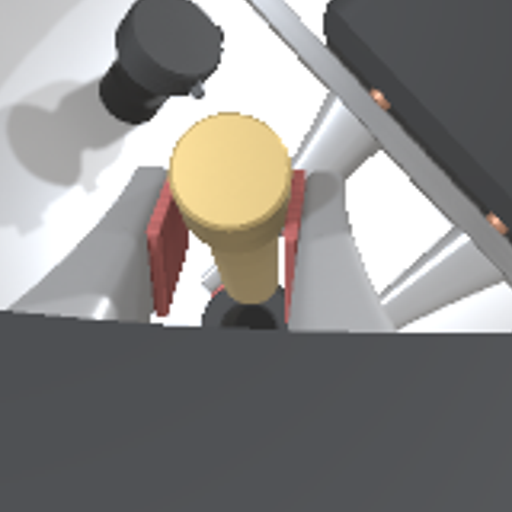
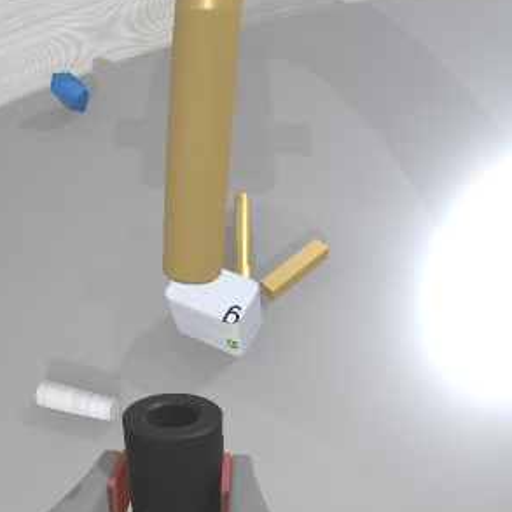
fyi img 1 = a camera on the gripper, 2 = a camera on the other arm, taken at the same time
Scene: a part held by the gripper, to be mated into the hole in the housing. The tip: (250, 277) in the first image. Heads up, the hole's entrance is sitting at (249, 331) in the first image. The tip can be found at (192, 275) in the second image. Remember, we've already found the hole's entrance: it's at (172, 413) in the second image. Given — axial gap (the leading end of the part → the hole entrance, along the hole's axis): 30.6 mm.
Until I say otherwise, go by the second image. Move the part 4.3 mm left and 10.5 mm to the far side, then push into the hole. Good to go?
Not yet. Swing the part's back end 2° left and 9° to the far side, pivoting on its tip. Then make that move, and slide it straight in.
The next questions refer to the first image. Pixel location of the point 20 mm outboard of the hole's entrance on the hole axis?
(237, 335)
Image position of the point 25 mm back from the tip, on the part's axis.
(245, 250)
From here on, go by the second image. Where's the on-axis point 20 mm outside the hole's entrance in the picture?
(168, 318)
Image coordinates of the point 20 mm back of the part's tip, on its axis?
(197, 155)
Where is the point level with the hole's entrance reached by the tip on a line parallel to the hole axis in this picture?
(195, 438)
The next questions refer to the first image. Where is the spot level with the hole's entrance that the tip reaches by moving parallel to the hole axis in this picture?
(267, 278)
